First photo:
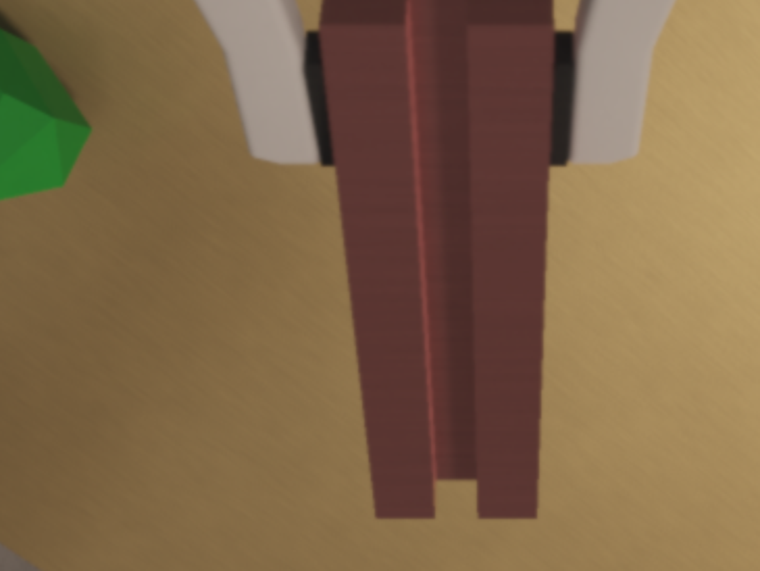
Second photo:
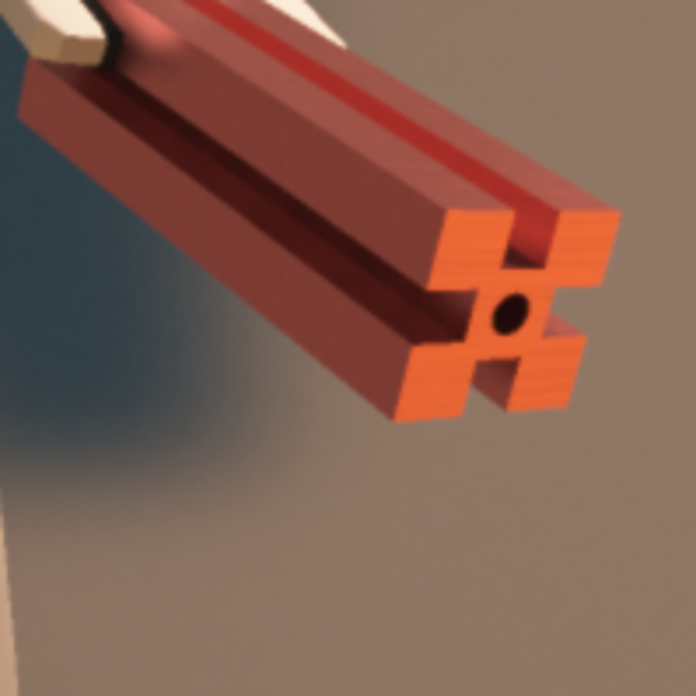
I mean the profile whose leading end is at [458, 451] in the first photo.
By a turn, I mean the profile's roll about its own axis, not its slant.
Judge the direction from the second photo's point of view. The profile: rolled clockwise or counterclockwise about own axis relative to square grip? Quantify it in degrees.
0°
